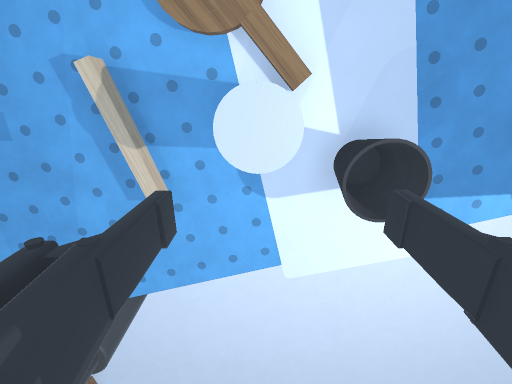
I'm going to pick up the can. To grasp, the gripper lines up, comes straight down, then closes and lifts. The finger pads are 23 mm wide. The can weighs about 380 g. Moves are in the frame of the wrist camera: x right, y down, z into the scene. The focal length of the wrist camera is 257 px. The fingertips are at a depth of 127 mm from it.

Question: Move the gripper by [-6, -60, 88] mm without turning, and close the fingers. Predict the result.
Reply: It's held firmly, and lifts cleanly.

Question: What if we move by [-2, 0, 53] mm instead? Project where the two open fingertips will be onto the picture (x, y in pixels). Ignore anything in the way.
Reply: [195, 206] and [344, 205]

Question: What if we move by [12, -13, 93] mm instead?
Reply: [223, 188] and [345, 188]
